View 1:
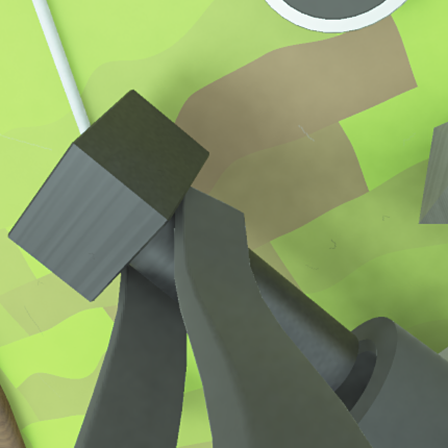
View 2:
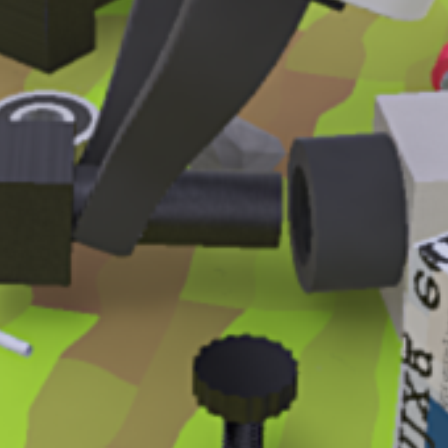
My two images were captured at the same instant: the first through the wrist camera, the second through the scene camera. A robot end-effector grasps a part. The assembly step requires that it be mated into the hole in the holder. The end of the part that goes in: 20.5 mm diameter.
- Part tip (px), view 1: (327, 367)
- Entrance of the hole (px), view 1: (339, 386)
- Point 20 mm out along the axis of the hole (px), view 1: (272, 337)
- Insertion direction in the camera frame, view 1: [0.80, 0.59, -0.01]
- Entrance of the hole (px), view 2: (301, 215)
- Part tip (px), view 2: (278, 210)
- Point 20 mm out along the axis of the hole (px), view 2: (225, 221)
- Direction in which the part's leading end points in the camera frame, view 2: [1.00, 0.04, 0.01]
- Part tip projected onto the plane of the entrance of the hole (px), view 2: (299, 209)
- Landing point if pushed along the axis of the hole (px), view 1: (346, 381)

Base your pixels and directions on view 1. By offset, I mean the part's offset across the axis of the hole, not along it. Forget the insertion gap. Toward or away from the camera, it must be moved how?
Away from the camera

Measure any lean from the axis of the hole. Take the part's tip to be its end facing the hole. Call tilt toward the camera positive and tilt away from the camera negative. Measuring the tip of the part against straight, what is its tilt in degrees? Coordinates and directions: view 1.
-6°

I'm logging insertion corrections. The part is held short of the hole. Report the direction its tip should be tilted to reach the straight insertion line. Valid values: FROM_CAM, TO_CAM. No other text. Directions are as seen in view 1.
TO_CAM

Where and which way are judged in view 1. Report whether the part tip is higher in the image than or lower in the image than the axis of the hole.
Higher

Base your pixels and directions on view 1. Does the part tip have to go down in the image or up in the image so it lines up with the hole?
Down

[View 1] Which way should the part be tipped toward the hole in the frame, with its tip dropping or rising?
rising

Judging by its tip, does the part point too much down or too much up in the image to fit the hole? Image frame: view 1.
down
